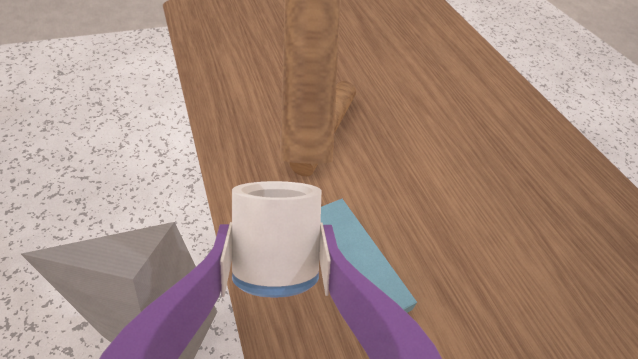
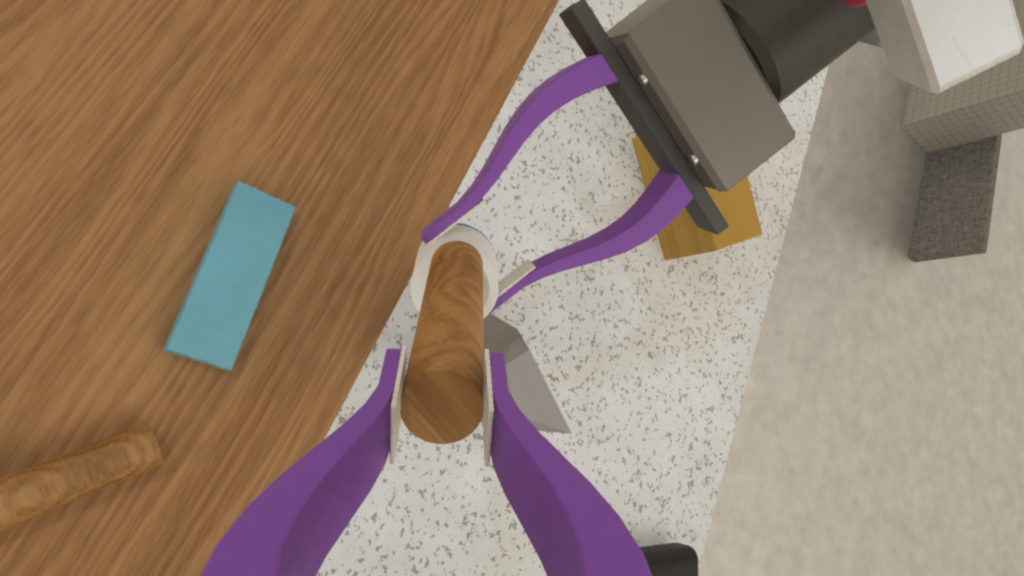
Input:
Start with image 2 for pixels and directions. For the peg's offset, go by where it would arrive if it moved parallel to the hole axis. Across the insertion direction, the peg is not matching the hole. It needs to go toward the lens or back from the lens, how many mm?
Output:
Back from the lens, 12.4 mm.
